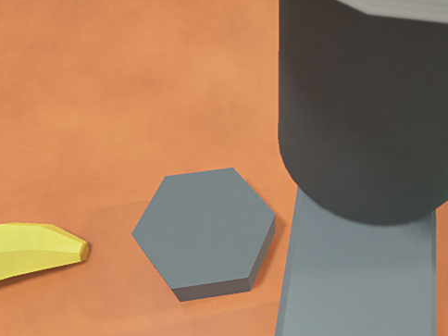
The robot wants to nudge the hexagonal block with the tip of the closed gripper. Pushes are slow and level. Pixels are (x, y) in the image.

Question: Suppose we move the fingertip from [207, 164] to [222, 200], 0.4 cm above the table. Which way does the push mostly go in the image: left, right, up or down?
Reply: down

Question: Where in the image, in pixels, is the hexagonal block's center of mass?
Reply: [207, 233]

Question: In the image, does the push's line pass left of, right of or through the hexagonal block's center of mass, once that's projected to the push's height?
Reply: Right of it

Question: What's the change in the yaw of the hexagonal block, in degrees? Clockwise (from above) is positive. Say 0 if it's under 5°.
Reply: 15
